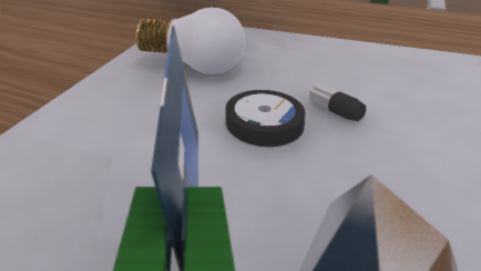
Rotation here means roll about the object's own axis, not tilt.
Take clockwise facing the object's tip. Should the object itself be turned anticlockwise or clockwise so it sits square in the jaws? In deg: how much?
anticlockwise, 11.2 deg
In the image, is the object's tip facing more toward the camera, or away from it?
away
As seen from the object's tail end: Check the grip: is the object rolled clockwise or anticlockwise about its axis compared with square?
anticlockwise
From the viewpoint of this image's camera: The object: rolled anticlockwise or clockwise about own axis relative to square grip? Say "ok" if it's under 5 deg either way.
anticlockwise
